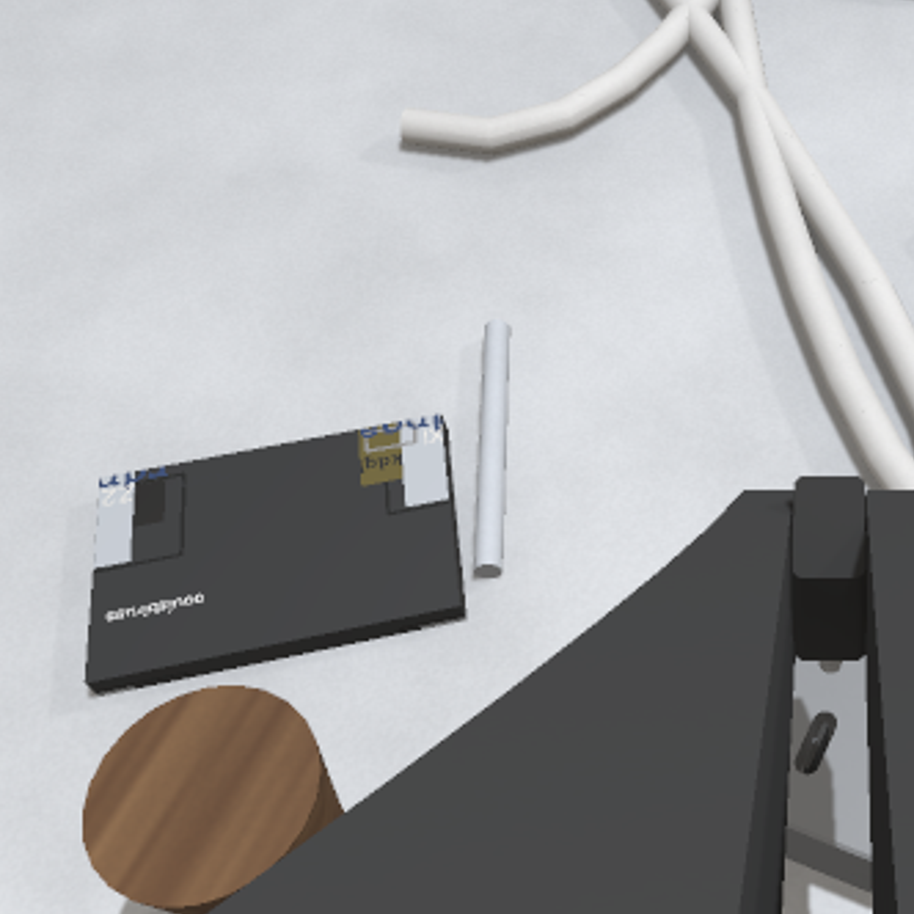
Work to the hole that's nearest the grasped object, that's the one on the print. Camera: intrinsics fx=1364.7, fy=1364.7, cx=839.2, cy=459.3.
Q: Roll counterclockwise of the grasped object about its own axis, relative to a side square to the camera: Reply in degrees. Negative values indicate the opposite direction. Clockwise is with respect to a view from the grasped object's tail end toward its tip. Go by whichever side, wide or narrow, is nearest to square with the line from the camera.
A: -1
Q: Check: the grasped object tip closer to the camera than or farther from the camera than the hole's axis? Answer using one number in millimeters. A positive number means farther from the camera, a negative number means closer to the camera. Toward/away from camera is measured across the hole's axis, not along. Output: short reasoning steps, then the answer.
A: Tip at [830, 640], hole at [816, 742]
Gap along the axis ≈ 30.1 mm
Pushed straight in, it lands at [831, 746]
Its miss has a component of 4.0 px closer to the camera
Scale that way ≈ 7.3 px/mm
Offset = 4.0 / 7.3 = 0.5 mm
Final answer: -0.5
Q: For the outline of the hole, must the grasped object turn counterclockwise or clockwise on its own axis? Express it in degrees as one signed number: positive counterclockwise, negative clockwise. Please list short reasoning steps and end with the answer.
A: Across its tip, its midline runs from [819, 640] to [841, 640]
Matched to the hole, that would run from [820, 636] to [841, 644]
So it's rolled about 22° counterclockwise
Final answer: -22
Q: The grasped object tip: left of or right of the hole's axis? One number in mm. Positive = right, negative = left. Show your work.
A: Tip at [830, 640], hole at [816, 742]
Gap along the axis ≈ 30.1 mm
Pushed straight in, it lands at [831, 746]
Its miss has a component of 15.7 px right
Scale that way ≈ 7.74 px/mm
Offset = 15.7 / 7.74 = 2.0 mm
Final answer: 2.0
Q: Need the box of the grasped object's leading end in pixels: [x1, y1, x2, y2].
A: [819, 607, 841, 673]
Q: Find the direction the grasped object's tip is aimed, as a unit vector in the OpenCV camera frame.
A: [0.00, 0.56, 0.83]
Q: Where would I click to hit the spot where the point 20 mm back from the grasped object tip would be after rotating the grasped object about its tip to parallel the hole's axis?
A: [829, 548]
